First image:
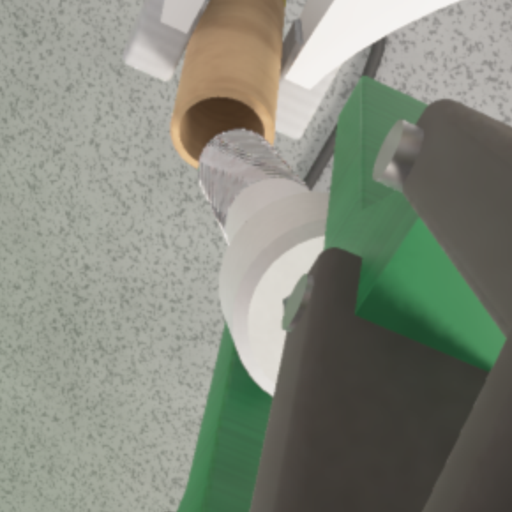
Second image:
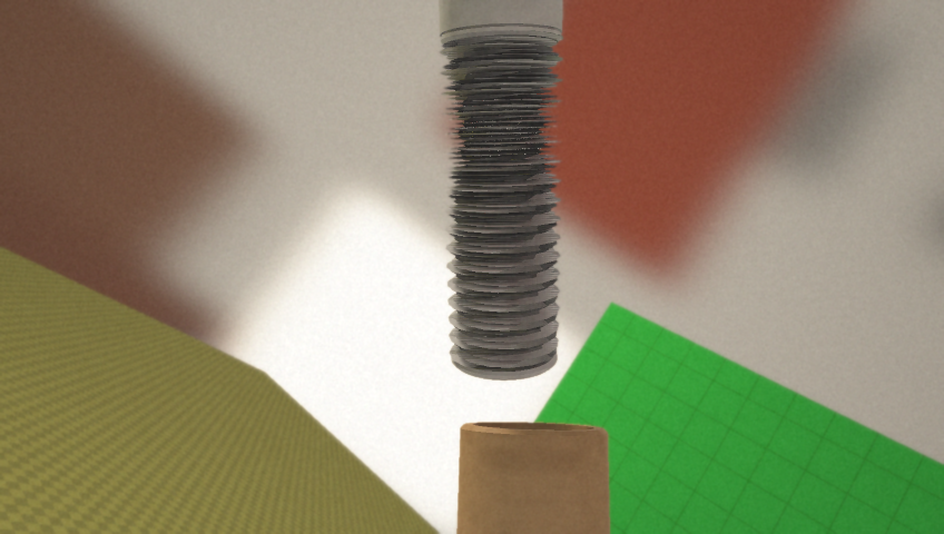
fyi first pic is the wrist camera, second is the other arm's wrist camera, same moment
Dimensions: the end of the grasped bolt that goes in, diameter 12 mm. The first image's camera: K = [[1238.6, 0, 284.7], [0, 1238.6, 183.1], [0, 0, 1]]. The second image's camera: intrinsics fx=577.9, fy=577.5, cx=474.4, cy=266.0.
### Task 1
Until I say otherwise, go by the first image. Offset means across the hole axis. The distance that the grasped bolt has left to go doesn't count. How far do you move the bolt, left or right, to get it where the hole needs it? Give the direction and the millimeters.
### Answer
3.0 mm left

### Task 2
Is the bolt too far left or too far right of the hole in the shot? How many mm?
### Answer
Right, 3.0 mm

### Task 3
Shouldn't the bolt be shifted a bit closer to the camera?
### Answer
Yes

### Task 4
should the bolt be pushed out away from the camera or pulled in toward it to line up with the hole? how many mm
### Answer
pulled in toward the camera, 1.1 mm

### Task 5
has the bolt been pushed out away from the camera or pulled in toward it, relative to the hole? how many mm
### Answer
pushed out away from the camera, 1.1 mm

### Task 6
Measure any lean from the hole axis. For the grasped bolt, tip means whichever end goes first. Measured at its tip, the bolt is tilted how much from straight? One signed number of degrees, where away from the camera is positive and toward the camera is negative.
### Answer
+24°

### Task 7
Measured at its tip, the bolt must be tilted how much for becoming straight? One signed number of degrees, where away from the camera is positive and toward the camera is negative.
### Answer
-24°

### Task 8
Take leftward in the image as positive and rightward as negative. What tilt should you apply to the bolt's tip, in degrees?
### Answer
-9°
